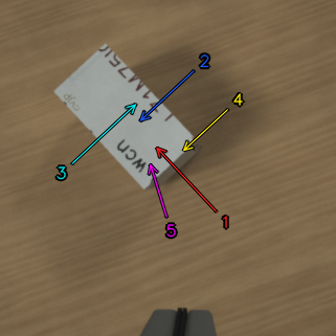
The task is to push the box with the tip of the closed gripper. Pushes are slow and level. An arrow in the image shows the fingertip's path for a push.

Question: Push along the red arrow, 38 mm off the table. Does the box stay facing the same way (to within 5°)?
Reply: Yes
